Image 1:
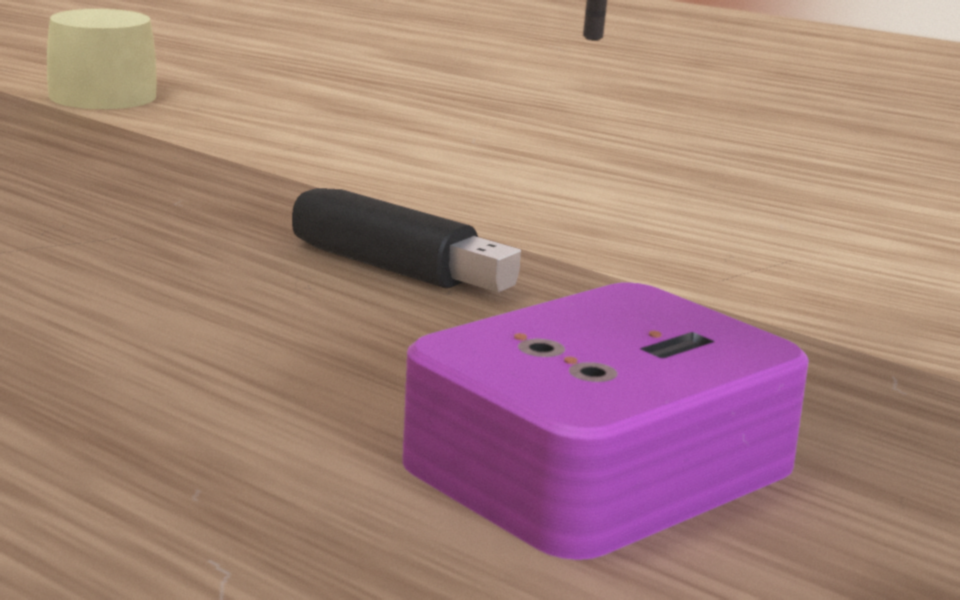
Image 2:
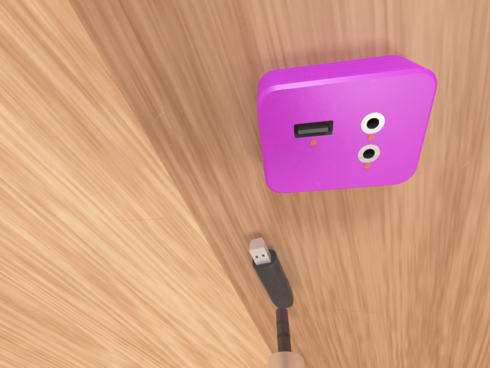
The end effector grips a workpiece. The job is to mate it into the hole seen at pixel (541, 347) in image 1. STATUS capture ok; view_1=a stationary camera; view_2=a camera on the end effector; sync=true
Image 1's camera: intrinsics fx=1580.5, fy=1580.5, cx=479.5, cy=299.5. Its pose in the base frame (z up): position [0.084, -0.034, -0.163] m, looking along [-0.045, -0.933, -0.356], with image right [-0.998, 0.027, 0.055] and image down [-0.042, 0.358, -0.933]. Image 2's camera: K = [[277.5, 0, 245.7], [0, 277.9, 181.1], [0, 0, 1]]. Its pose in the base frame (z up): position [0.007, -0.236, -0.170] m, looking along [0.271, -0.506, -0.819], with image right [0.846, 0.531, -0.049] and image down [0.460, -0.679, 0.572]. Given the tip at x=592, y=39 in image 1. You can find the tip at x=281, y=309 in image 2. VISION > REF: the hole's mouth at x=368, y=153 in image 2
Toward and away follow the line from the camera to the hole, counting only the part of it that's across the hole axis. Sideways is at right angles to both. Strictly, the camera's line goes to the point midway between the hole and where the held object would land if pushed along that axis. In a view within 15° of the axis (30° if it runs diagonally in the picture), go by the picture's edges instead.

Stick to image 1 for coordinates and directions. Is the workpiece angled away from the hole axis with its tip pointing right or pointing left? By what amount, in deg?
Left, 1 deg
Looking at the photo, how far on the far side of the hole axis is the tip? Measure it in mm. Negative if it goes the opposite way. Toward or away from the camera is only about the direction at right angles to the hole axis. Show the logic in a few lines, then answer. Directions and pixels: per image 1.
Image 1: tip at x=592, y=39, hole at x=541, y=347
Image 2: tip at x=281, y=309, hole at x=368, y=153
Let g be the gap along the axis, d the offset away from image 1's camera, and s the offset to the right in image 1
s ≈ 4.3 mm
In image 1 it looks 52.4 mm out along the axis: 0.92 g + 0.38 d = 52.4
In image 2 it looks -42.3 mm across the axis (right is positive): -0.97 d - 0.22 s = -42.3
Solving: g = 39.3 mm, d = 42.6 mm
Answer: 42.6
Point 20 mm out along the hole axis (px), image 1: x=550, y=222
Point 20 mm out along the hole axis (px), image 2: x=391, y=188
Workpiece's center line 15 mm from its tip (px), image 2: x=285, y=365
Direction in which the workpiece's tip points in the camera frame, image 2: [0.04, -0.53, 0.85]
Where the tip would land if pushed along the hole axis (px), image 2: x=276, y=218
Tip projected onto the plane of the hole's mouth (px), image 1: x=574, y=258
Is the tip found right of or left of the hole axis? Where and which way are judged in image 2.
Left
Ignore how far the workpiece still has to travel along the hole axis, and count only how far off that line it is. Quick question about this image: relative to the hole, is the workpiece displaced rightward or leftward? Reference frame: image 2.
It's displaced leftward.
